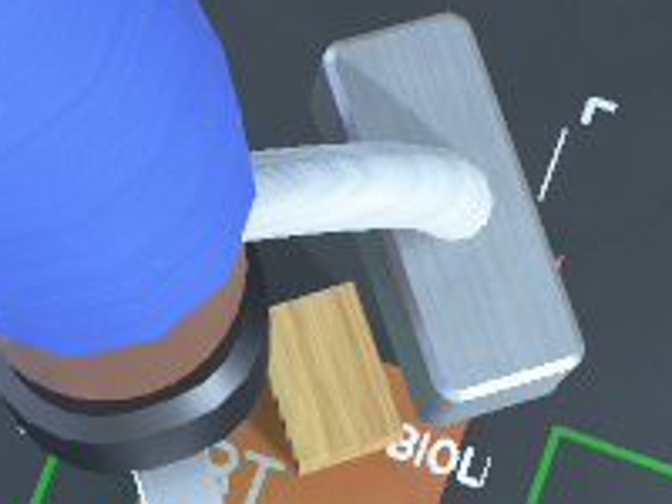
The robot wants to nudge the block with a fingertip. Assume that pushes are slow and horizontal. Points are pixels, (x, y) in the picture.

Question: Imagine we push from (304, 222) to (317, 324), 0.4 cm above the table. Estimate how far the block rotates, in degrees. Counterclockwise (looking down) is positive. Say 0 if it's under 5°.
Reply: 0
